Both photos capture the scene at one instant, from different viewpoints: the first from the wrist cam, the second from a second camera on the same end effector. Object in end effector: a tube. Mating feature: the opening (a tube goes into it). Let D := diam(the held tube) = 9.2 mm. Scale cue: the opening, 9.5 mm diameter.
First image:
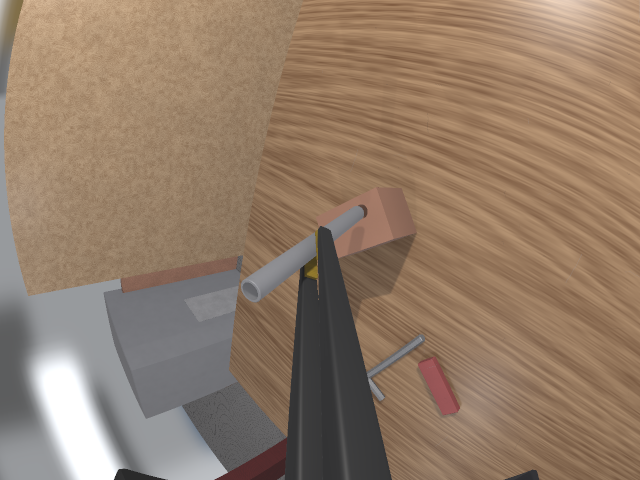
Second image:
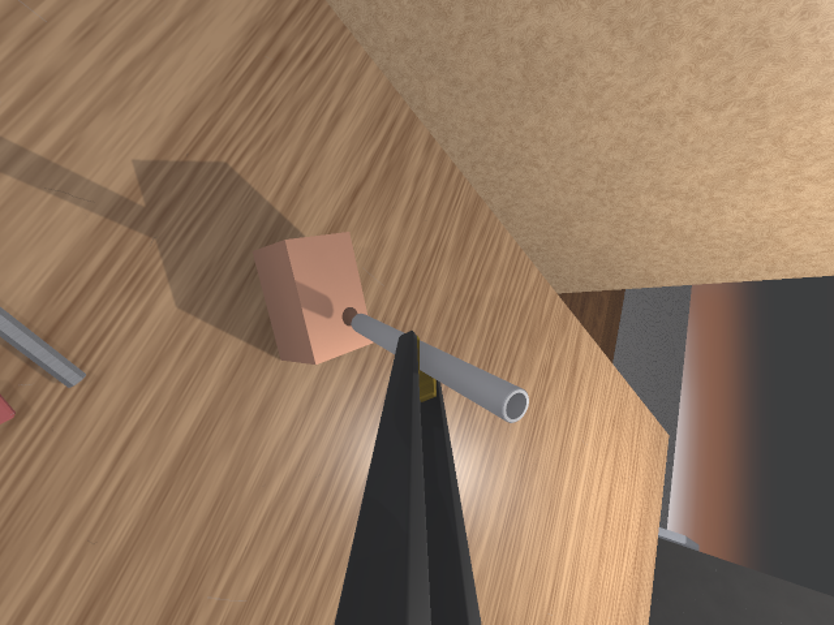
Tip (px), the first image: (357, 213)
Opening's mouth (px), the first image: (361, 211)
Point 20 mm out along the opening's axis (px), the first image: (342, 213)
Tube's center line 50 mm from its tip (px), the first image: (319, 240)
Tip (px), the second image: (360, 323)
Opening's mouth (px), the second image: (350, 316)
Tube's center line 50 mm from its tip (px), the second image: (413, 351)
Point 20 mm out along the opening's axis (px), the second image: (375, 315)
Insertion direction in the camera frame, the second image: [-0.70, 0.02, 0.71]
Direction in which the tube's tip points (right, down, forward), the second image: [-0.51, -0.19, 0.84]
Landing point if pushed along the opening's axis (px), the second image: (349, 323)
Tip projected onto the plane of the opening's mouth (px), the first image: (365, 212)
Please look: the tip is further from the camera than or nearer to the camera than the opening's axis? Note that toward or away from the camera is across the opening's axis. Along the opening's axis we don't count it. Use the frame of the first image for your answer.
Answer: Nearer
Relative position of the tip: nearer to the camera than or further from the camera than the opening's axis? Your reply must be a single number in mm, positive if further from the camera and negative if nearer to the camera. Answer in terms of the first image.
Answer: -3.1
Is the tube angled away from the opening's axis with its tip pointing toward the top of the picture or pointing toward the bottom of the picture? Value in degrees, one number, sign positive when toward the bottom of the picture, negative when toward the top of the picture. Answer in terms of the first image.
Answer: -13
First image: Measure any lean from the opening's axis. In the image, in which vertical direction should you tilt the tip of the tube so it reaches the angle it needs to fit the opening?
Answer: Down
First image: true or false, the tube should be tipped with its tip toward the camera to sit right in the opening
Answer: true
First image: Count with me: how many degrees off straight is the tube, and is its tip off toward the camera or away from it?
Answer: 13 degrees, away from the camera.
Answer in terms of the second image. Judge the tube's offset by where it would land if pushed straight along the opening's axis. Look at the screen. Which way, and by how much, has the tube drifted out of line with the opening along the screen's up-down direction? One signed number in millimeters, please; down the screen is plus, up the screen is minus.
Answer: +3.1 mm
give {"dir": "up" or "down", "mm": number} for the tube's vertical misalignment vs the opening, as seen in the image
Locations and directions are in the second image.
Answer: {"dir": "down", "mm": 3.1}
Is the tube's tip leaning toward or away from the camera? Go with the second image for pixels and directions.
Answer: It's leaning away from the camera.
